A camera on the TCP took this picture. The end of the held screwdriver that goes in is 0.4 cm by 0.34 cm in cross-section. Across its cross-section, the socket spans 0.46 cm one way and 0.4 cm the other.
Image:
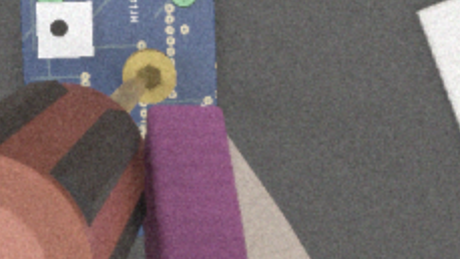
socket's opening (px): (149, 77)
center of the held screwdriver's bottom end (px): (136, 85)
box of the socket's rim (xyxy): [138, 65, 160, 89]
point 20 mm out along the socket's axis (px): (152, 89)
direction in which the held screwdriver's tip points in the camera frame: [0.12, -0.12, 0.99]

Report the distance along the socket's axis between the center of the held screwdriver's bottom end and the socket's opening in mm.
Unclear when looking along the axis: roughly 0 to 6 mm. A look from the side would help.
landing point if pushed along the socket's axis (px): (136, 83)
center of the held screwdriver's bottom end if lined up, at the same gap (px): (149, 79)
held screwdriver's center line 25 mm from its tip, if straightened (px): (138, 102)

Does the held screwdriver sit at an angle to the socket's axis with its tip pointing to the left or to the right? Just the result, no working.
right

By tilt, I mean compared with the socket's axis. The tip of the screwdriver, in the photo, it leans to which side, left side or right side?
right

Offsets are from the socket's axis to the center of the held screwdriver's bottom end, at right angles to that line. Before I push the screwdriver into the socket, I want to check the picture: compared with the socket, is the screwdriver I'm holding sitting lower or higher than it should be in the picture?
lower

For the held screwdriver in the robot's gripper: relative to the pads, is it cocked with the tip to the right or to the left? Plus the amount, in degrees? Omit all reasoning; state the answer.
9 deg right

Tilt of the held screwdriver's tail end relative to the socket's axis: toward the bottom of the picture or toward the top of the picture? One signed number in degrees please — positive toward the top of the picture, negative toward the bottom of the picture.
0

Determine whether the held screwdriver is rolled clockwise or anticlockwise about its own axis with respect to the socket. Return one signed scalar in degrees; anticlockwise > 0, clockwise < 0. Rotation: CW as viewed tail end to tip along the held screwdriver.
-3
